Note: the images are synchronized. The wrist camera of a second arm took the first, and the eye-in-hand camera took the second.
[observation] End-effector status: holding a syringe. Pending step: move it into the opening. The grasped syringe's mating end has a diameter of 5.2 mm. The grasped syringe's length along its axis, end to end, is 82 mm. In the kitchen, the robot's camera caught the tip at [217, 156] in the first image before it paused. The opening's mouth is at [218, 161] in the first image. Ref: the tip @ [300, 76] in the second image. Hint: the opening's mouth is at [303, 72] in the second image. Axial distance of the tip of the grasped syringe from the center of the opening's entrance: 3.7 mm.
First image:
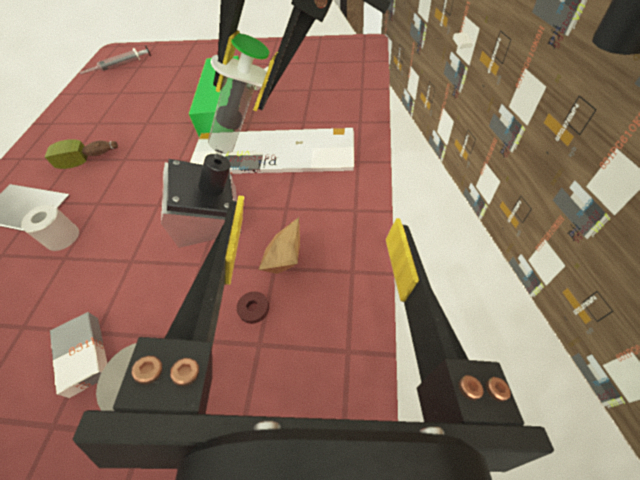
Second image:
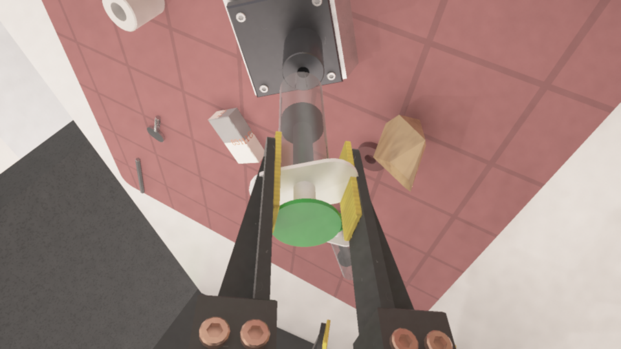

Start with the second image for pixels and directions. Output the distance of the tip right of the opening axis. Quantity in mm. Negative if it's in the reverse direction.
-1.1
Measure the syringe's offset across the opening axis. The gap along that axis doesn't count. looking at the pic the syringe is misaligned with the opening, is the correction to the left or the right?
to the right
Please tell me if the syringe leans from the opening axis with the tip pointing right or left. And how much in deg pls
left, 1 deg
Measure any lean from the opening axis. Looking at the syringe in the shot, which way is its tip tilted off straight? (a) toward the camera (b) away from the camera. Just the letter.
a
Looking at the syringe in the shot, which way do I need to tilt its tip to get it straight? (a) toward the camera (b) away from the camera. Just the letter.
b
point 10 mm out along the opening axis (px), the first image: [221, 150]
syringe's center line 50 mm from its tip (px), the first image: [235, 95]
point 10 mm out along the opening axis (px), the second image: [303, 84]
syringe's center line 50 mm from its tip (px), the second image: [303, 152]
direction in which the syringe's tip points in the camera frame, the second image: [-0.03, -0.71, 0.70]
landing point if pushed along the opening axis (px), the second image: [300, 71]
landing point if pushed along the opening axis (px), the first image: [216, 161]
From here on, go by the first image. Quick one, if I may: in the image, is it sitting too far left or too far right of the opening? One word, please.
left
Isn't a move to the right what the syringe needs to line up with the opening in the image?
Yes
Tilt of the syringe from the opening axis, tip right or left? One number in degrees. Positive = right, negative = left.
-1
